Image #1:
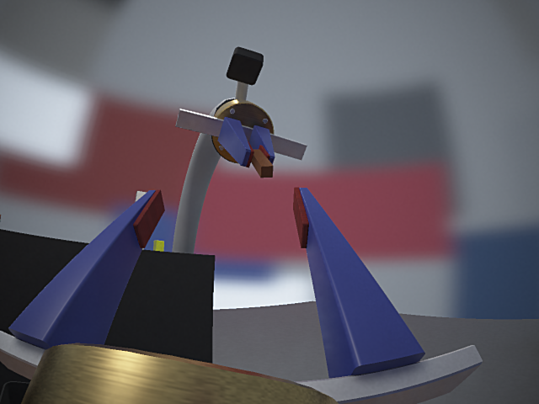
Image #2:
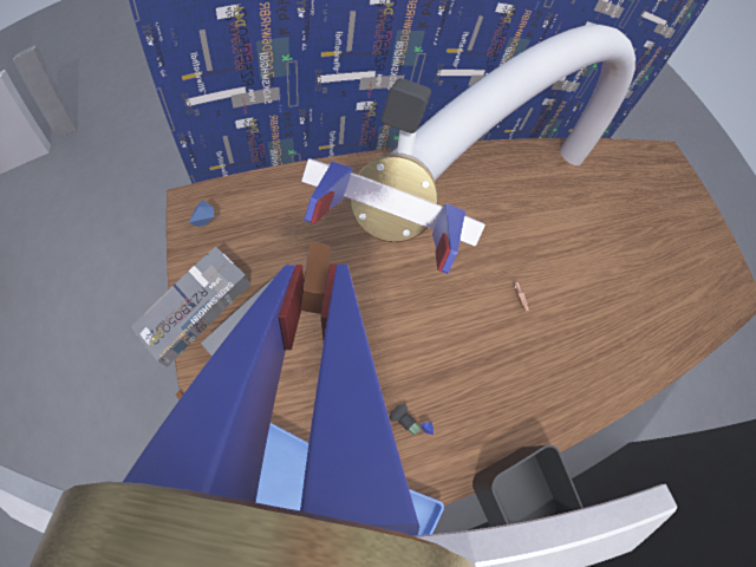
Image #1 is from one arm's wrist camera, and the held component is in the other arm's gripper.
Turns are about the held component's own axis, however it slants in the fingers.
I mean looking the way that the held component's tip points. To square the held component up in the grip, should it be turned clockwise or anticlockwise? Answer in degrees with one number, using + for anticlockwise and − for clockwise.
16

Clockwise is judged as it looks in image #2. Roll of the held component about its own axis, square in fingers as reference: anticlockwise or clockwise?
clockwise

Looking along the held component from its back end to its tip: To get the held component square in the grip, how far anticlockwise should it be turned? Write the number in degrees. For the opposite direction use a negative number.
16

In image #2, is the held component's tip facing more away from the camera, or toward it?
away

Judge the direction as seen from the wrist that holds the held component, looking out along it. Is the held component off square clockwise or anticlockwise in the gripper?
clockwise
